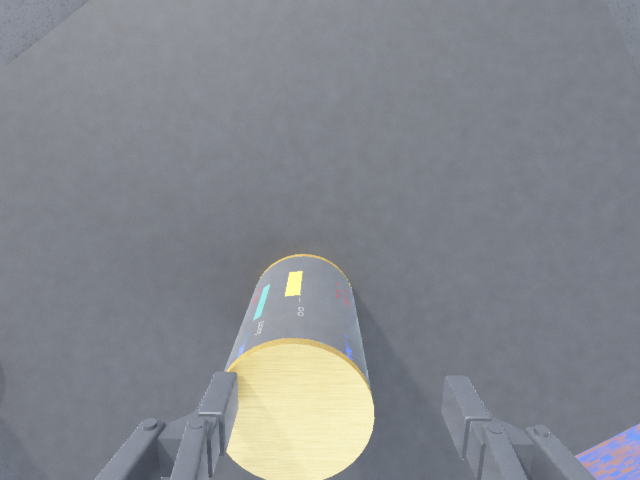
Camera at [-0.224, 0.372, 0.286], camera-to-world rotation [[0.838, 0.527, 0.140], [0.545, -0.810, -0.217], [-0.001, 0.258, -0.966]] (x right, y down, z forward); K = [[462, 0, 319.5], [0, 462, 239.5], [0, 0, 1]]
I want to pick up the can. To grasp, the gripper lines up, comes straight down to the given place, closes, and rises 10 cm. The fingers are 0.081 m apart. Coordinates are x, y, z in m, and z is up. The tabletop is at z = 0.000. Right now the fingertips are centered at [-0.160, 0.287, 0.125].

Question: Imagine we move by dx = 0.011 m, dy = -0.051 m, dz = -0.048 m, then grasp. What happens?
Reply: It slips out as the fingers close.
